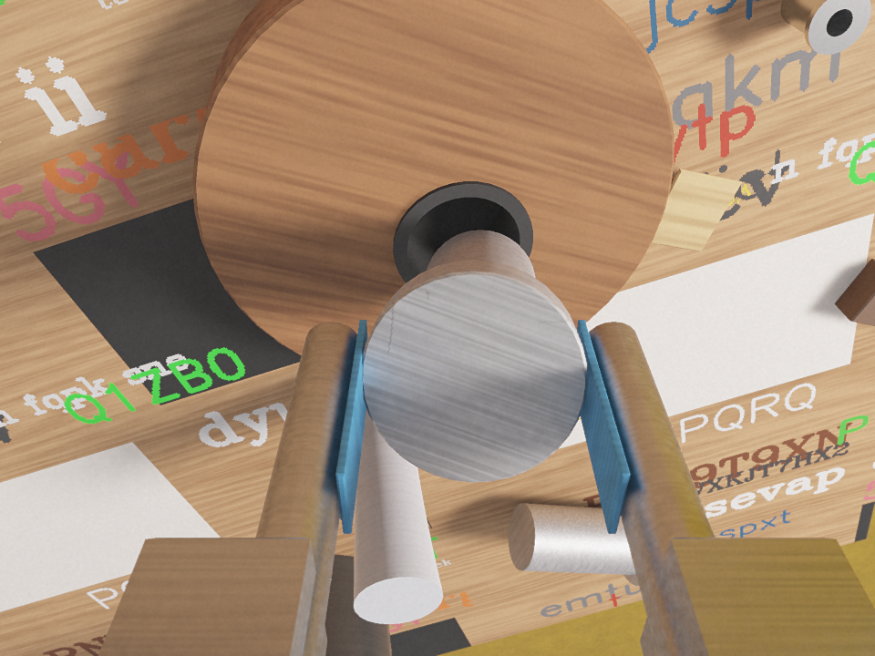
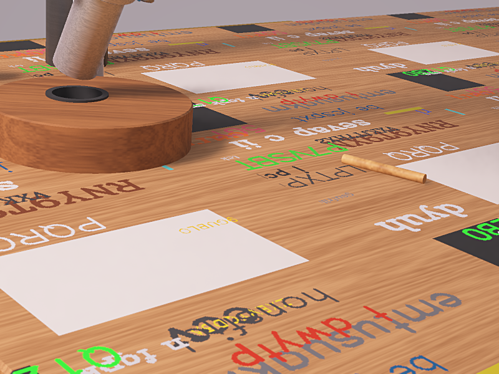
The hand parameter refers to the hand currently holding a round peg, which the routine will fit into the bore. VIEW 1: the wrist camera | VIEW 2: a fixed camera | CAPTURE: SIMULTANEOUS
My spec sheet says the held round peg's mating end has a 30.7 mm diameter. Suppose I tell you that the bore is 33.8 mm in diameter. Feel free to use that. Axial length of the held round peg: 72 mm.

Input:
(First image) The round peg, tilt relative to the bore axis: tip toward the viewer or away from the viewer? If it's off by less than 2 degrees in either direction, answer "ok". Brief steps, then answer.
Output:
Tip at [480, 284]
50 mm back along its center line: [475, 343]
If it were straight, that would be at [520, 417]
The difference has a component of 67.7 px toward the viewer
At about 3.19 px/mm, that's 67.7 / 3.19 = 21.2 mm
Its tail end leans asin(21.2 / 50) = 25° that way, so its tip points away from the viewer
Answer: away
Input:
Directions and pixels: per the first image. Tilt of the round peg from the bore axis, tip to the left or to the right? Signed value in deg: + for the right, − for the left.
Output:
5
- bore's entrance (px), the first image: [464, 247]
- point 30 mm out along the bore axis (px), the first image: [482, 310]
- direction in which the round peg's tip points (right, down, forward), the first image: [0.08, -0.30, 0.95]
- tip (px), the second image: [75, 66]
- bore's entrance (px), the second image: [77, 92]
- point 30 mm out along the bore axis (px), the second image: [77, 48]
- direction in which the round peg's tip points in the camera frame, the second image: [-0.41, 0.74, 0.54]
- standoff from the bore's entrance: 18.2 mm
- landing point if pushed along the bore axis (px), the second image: [74, 92]
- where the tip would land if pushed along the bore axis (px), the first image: [468, 248]
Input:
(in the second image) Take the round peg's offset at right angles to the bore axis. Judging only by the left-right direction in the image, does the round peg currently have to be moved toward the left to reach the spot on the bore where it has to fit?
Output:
No
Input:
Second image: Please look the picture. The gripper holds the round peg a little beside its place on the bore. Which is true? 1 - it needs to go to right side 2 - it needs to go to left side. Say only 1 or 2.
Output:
1
